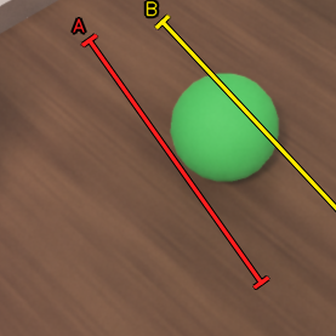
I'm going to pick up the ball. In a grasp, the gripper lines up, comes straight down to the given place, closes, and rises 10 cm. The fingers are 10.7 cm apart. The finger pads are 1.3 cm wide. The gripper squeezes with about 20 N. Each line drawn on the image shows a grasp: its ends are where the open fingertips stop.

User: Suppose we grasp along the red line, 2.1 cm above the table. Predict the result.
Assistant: A finger catches its edge, and pushes it aside.
